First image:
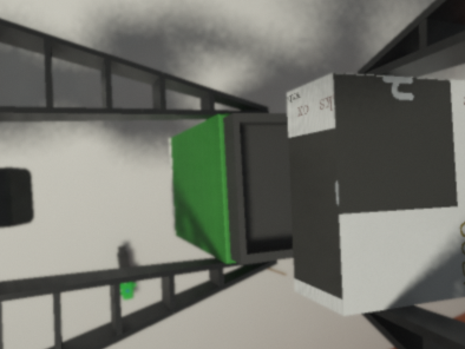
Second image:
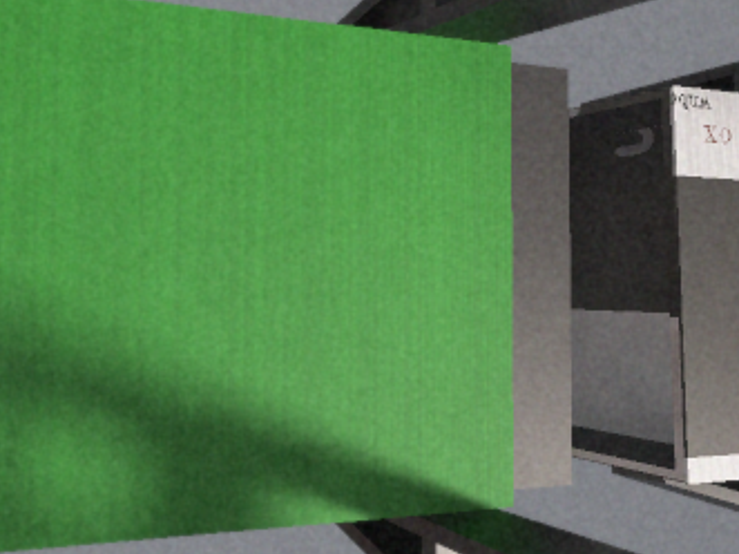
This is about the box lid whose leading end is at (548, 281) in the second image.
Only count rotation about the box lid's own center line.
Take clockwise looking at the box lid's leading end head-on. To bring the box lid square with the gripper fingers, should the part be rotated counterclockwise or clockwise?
counterclockwise
